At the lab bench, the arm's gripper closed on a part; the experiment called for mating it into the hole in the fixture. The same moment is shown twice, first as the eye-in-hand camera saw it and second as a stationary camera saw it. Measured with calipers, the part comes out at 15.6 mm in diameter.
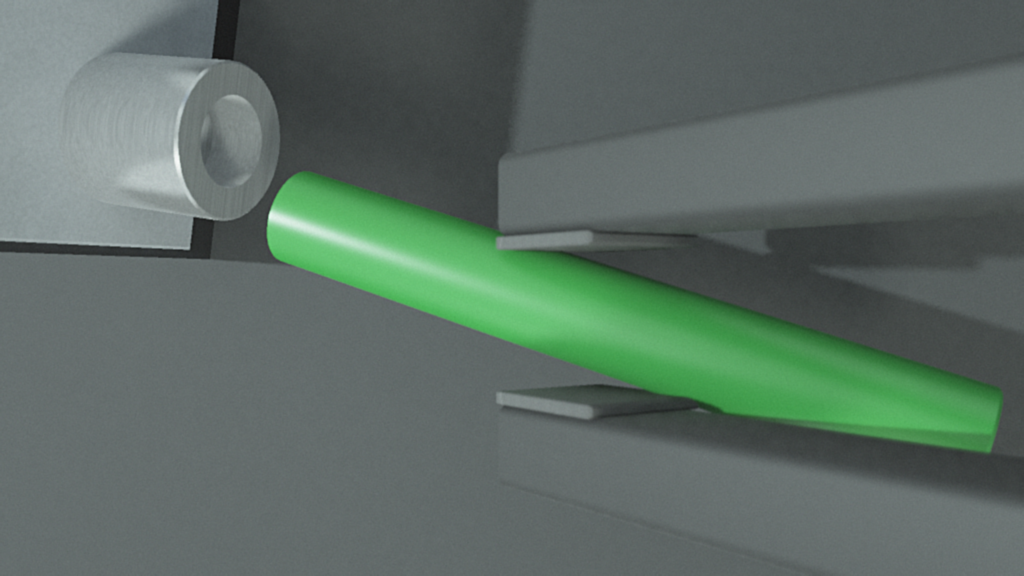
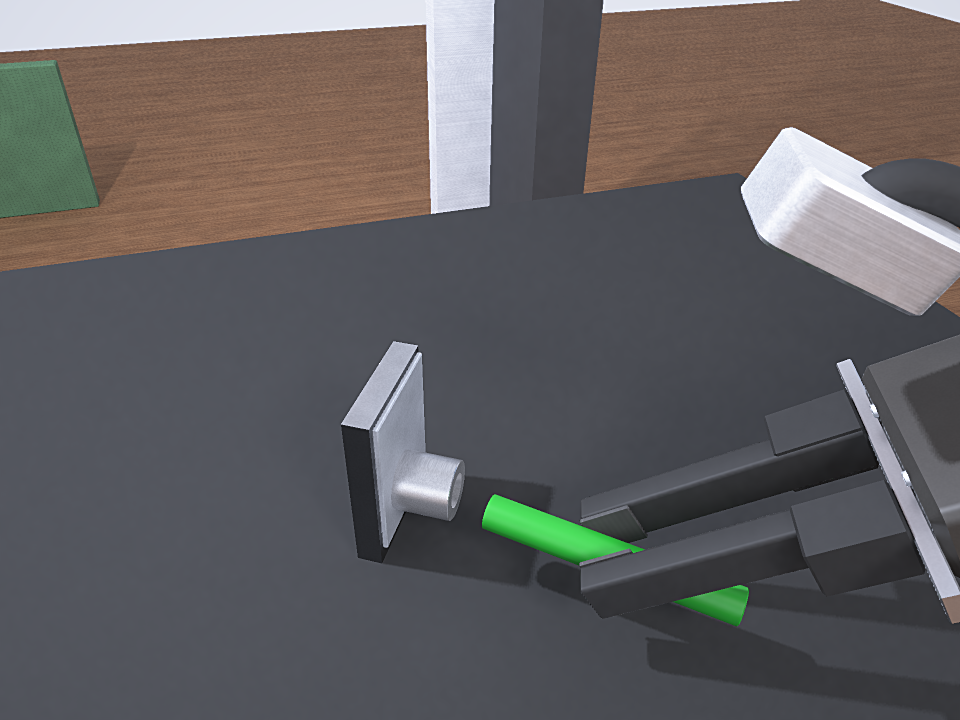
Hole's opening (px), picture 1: [232, 142]
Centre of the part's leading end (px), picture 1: [297, 216]
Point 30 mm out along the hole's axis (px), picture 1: [378, 158]
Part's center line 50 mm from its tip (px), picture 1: [572, 308]
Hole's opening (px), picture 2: [456, 490]
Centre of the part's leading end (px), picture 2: [489, 511]
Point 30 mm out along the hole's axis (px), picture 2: [521, 504]
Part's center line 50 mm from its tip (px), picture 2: [599, 553]
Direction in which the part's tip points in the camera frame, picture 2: [-0.91, -0.29, 0.30]
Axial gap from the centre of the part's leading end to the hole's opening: 18 mm
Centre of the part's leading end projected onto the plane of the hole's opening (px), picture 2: [449, 502]
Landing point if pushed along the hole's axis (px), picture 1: [210, 204]
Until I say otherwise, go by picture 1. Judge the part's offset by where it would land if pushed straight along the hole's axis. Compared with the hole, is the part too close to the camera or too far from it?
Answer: Too close
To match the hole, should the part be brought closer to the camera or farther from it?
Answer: Farther
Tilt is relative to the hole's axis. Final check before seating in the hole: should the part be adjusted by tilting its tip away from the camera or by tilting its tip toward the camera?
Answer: It should be adjusted by tilting its tip 2.2° away from the camera.
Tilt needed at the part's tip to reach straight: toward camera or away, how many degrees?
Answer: Away, 2.2°
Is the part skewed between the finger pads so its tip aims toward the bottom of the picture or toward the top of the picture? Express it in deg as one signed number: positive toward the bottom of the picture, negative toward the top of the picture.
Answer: -17.3
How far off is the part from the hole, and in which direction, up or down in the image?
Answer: 11 mm down
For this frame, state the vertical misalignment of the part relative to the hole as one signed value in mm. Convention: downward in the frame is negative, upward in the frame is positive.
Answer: -11 mm
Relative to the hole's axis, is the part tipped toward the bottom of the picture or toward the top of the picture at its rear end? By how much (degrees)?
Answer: Down, 8.9°
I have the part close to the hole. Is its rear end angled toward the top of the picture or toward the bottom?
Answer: Bottom
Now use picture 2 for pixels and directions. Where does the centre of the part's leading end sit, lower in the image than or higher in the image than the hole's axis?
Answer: Lower
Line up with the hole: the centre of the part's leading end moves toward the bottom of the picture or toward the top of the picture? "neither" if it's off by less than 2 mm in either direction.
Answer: Up
